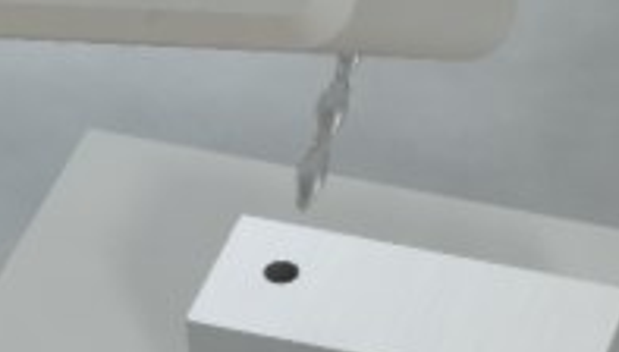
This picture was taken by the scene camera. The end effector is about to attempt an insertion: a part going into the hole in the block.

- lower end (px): [302, 204]
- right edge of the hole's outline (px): [299, 271]
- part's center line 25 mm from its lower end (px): [343, 68]
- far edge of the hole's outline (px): [280, 260]
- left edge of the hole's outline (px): [262, 273]
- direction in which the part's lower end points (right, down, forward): [-0.31, 0.82, 0.48]
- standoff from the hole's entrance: 1.6 cm
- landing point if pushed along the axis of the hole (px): [305, 281]
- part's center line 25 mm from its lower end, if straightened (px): [296, 79]

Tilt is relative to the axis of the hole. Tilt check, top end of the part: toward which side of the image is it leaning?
Right

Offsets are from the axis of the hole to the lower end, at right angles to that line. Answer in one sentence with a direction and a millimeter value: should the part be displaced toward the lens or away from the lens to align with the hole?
It should be displaced 2 mm away from the lens.

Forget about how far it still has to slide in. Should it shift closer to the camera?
No

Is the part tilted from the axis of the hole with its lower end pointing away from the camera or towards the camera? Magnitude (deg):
towards, 10 degrees

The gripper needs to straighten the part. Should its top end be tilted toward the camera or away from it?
toward

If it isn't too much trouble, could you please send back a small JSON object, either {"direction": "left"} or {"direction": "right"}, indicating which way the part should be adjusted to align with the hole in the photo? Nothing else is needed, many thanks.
{"direction": "left"}

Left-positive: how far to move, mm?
4 mm
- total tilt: 20 degrees
